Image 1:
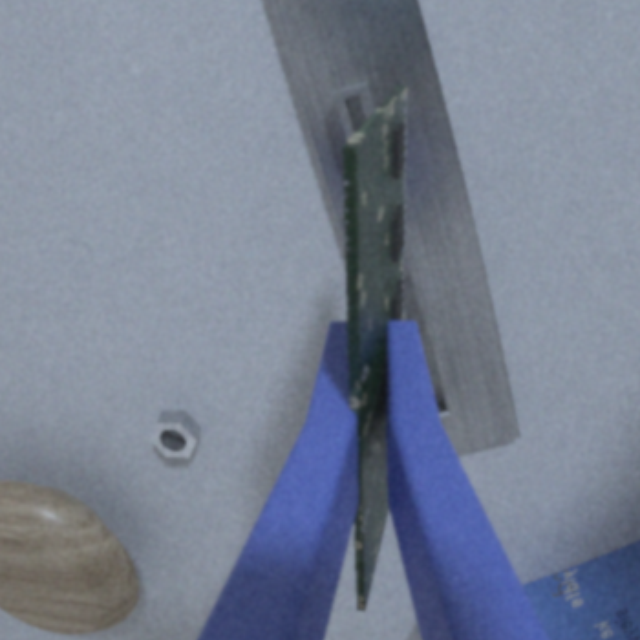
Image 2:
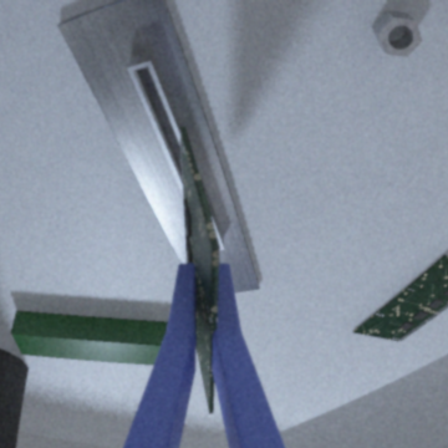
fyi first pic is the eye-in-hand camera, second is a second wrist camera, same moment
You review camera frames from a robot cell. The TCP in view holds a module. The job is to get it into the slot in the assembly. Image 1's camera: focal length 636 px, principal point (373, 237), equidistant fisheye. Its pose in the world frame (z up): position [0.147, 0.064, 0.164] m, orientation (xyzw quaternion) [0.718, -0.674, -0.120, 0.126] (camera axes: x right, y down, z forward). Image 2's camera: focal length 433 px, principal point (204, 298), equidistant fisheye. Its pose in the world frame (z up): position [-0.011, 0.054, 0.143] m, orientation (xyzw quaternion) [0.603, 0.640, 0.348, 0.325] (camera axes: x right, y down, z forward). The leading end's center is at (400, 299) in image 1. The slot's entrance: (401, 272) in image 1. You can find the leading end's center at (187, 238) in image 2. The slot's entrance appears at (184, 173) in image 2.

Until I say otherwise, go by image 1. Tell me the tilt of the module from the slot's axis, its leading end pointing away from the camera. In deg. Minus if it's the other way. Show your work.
If it were straight, the module would be seen about 26° from end-on
It's seen about 29° from end-on
Its rear end leans 29 - 26 = 3° farther from the camera, so its leading end points closer to the camera
=> -3
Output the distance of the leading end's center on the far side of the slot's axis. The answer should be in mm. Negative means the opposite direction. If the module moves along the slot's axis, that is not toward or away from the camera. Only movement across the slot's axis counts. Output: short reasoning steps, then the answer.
Image 1: leading end at (400, 299), slot at (401, 272)
Image 2: leading end at (187, 238), slot at (184, 173)
Let g be the gap along the axis, d the offset away from image 1's camera, and s the offset to the right in image 1
s ≈ -0.9 mm
In image 1 it looks 5.2 mm out along the axis: 0.4 g + 0.92 d + 0.01 s = 5.2
In image 2 it looks 20.9 mm out along the axis: 0.65 g - 0.75 d + 0.12 s = 20.9
Solving: g = 25.9 mm, d = -5.6 mm
=> -5.6
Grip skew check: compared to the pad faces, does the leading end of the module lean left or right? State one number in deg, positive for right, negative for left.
10
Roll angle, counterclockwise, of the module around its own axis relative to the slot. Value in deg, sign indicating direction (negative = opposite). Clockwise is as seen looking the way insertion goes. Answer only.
-16
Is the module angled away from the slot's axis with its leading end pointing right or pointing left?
right
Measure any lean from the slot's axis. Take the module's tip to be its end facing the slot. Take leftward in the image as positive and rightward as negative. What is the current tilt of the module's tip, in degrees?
-10°
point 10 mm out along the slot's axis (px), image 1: (403, 290)
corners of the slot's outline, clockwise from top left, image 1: (344, 101), (359, 97), (447, 411), (435, 414)
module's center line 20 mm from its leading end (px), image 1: (383, 355)
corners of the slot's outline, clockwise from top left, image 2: (136, 72), (146, 69), (218, 246), (210, 248)
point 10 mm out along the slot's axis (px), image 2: (183, 192)
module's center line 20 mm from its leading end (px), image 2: (198, 287)
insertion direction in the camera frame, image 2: [0.00, -0.84, 0.55]
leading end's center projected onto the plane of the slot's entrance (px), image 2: (189, 184)
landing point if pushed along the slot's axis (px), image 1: (396, 251)
